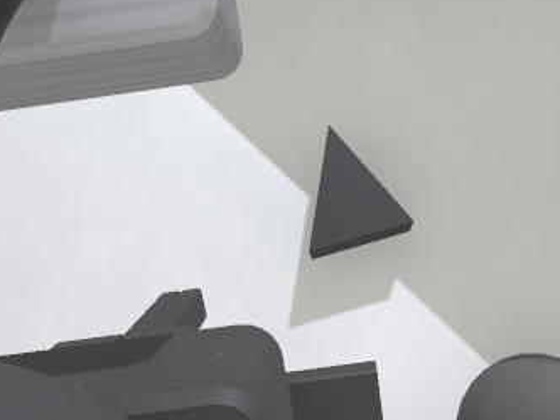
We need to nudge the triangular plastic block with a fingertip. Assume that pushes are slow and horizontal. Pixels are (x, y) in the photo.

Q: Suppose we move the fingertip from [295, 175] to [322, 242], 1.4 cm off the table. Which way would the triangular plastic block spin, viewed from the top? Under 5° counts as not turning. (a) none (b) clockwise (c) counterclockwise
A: c
